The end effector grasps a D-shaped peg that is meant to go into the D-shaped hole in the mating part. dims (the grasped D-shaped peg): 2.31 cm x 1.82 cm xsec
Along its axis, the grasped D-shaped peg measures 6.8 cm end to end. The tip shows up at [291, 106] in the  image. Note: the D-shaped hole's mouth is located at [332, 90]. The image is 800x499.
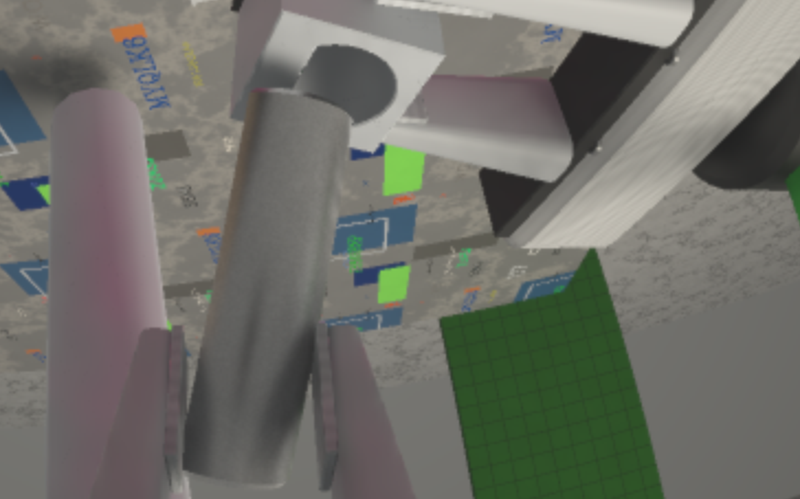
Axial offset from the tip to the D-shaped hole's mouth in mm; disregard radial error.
5.0 mm
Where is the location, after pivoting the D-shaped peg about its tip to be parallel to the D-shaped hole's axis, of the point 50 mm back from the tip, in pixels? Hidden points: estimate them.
[281, 365]
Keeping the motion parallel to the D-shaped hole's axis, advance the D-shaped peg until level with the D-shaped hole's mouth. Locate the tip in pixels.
[291, 86]
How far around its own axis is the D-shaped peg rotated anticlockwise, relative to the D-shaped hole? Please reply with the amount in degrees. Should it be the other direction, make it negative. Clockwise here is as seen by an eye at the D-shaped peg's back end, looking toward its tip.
22
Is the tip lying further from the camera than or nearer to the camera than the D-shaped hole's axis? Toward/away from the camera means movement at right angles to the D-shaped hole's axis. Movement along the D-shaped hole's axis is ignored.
Nearer
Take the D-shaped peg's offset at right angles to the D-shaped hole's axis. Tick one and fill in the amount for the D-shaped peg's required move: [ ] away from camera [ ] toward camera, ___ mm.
Away from camera, 1.2 mm
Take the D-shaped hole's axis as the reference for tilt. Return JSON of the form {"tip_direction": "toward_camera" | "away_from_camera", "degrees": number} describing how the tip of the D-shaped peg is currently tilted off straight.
{"tip_direction": "toward_camera", "degrees": 23}
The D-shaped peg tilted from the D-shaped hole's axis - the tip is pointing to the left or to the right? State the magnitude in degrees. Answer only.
Right, 9°
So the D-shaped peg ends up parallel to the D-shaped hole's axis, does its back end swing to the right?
Yes
